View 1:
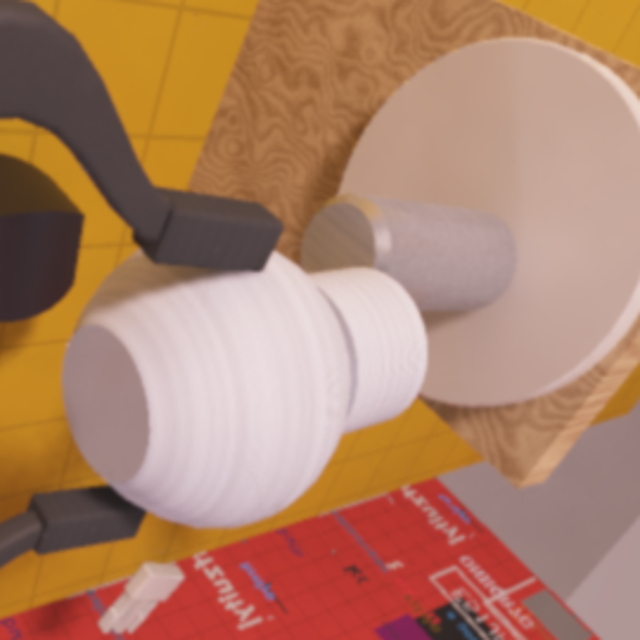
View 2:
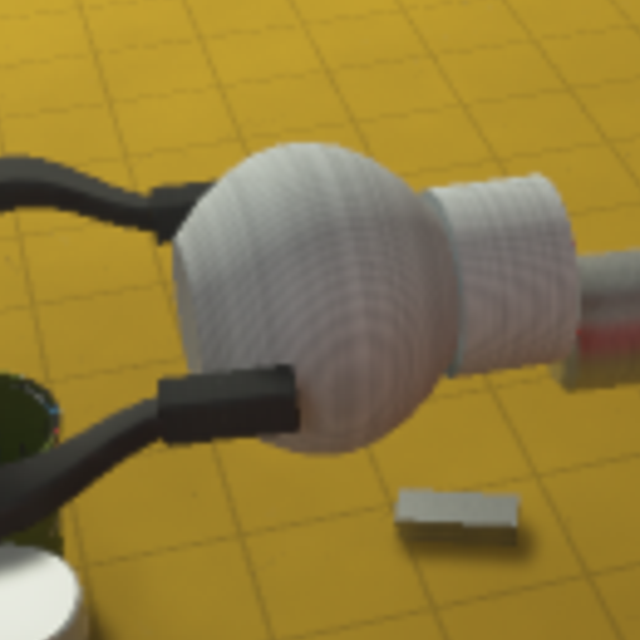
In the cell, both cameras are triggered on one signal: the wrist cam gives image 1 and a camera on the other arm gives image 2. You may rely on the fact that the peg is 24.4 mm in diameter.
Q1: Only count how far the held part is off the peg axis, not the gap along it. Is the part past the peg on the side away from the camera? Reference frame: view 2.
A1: No
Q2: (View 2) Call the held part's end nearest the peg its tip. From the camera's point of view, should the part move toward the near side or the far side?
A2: Toward the far side.
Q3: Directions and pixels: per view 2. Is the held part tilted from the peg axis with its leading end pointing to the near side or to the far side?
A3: far side
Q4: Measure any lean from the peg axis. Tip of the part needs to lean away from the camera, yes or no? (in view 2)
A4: No
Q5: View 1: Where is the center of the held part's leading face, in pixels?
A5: (362, 345)
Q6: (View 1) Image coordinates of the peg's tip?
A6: (337, 252)
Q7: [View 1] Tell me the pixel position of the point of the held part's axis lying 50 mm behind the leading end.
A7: (161, 391)
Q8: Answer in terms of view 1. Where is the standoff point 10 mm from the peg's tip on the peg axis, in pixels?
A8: (304, 250)
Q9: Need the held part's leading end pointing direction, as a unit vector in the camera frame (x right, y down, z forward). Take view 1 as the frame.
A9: [0.78, -0.19, 0.60]
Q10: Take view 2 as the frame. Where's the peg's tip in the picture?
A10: (551, 327)
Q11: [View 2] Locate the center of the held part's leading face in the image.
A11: (548, 269)
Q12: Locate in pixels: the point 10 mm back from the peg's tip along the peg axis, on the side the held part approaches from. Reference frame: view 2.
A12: (497, 333)
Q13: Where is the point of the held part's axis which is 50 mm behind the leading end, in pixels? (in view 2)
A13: (256, 309)
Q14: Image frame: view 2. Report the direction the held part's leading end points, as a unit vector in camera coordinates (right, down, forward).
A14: [0.96, -0.18, 0.23]
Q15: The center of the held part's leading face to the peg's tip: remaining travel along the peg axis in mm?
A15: 4 mm
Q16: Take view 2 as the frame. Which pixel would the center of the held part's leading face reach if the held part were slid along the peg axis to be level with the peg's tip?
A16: (569, 267)
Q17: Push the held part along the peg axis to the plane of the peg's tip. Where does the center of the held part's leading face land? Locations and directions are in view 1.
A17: (374, 345)
